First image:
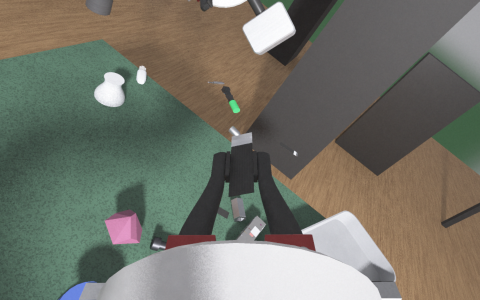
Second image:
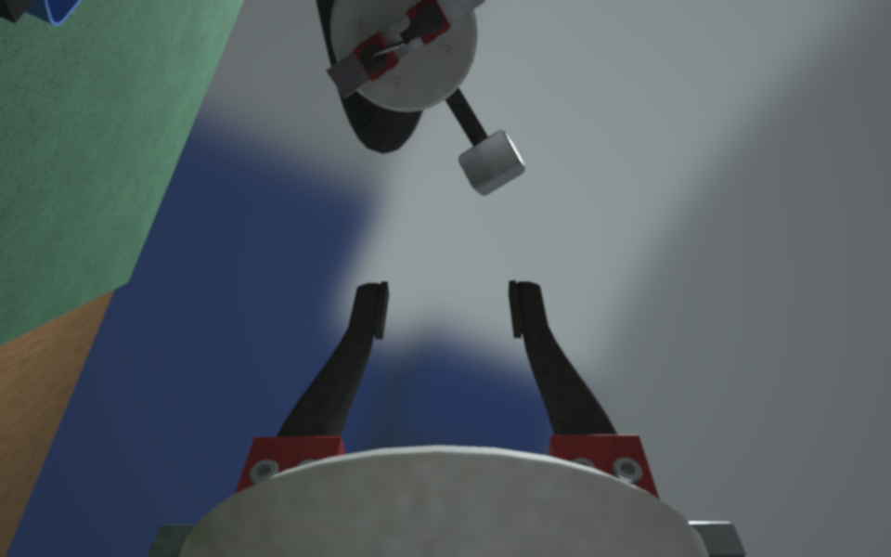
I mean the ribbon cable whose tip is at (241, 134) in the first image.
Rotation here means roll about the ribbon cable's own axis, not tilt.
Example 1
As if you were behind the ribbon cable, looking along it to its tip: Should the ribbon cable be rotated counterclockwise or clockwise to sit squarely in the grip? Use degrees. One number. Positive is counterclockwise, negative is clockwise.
-14

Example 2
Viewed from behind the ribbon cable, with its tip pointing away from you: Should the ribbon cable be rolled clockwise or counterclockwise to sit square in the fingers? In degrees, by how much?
14° clockwise

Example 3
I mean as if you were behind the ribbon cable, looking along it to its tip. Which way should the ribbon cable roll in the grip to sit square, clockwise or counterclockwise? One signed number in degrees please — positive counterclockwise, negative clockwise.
-14

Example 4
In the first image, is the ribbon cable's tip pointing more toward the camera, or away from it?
Away

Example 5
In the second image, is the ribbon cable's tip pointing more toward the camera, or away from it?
Toward

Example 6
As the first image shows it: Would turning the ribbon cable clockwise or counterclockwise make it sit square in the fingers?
Clockwise
